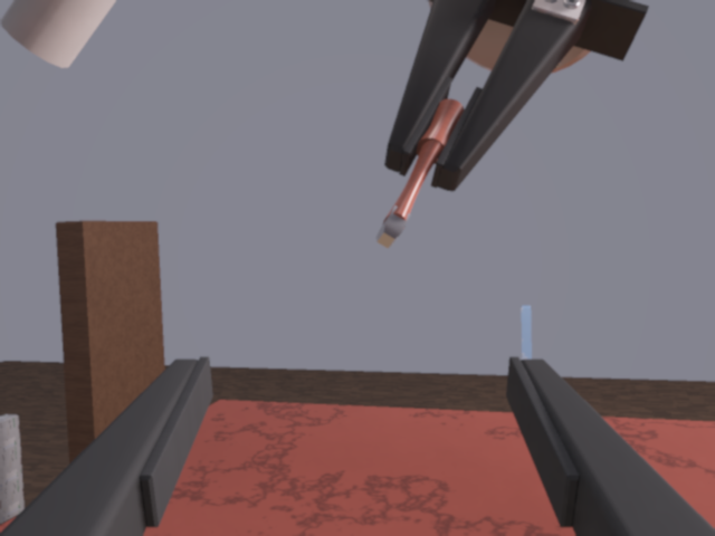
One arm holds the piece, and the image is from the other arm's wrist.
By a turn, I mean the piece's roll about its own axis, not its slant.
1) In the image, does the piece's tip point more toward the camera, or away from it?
toward

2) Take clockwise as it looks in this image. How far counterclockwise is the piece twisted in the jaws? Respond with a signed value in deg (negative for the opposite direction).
-16

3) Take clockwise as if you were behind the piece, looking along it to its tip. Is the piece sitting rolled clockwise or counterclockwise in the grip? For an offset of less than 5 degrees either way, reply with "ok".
counterclockwise
